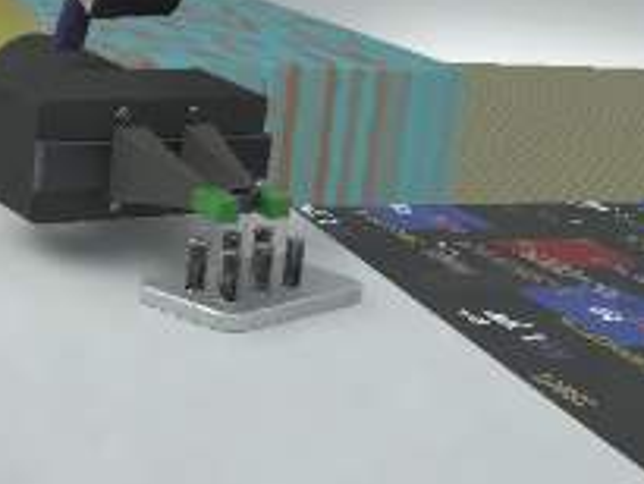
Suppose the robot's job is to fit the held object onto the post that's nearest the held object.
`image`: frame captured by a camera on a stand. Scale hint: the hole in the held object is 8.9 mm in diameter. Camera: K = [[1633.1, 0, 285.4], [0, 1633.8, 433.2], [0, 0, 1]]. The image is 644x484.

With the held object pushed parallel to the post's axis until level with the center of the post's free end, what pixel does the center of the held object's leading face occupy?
[242, 232]
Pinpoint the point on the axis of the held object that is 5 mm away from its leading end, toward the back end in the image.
[243, 195]
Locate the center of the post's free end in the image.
[232, 233]
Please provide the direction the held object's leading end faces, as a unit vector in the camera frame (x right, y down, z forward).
[0.12, 0.86, 0.50]
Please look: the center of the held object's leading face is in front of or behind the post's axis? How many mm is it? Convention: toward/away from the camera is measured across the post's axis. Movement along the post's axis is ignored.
Hard to tell from this view: probably between 1.0 mm in front and 19.0 mm behind. I'd look again from closer, or from another side.
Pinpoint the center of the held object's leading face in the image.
[244, 207]
